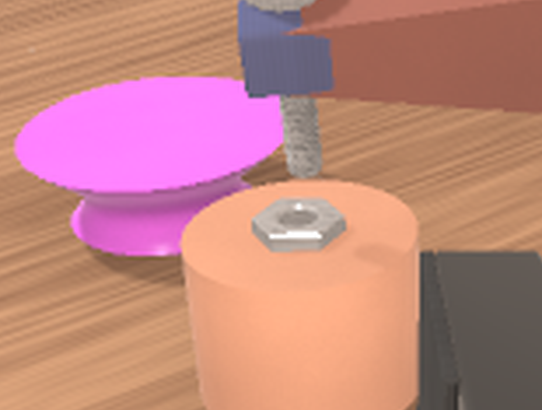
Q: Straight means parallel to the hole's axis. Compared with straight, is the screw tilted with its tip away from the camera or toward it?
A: It's tilted with its tip away from the camera.
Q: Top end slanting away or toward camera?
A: toward
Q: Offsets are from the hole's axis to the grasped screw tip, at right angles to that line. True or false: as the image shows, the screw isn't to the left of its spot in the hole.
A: True
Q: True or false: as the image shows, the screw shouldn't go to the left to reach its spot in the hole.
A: False
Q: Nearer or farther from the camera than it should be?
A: nearer
